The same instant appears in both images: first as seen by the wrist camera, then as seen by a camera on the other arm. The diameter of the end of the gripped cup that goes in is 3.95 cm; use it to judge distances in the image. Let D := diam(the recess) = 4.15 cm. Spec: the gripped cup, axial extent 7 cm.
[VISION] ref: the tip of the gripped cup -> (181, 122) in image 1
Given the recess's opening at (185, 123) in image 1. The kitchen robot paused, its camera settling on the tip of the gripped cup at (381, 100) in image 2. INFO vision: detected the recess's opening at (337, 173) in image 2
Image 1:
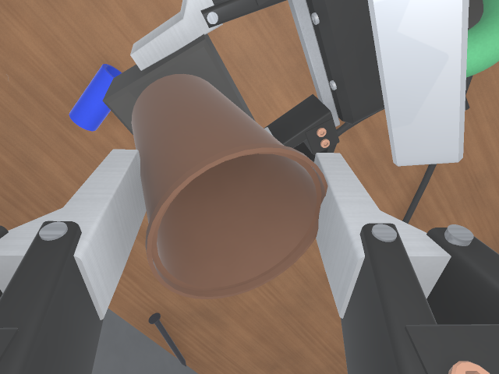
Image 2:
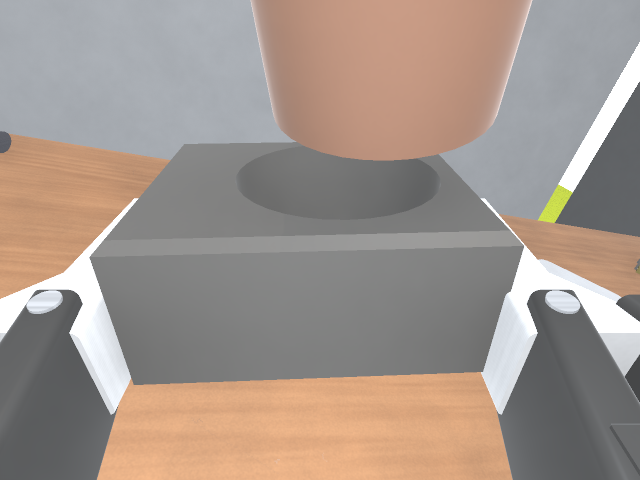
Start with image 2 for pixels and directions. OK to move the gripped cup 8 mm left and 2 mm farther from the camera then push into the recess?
Not yet. Swing the gripped cup's back end 2° right and 14° farther from the camera, pivoting on its tip. Then make that move, and slide it straight in.
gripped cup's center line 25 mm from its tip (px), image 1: (198, 150)
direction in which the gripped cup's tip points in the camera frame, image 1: [-0.39, -0.55, 0.74]
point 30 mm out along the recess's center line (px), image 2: (340, 5)
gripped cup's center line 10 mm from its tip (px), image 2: (384, 41)
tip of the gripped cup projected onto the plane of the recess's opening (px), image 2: (375, 179)
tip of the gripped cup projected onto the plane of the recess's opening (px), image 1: (182, 106)
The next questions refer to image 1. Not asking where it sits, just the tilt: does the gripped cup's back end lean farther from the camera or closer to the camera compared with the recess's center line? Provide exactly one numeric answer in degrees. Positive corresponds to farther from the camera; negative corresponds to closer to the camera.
-4
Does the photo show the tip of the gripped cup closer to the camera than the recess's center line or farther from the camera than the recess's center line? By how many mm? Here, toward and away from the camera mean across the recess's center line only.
8 mm closer
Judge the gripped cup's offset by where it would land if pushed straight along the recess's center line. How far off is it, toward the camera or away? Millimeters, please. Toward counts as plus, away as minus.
+8 mm
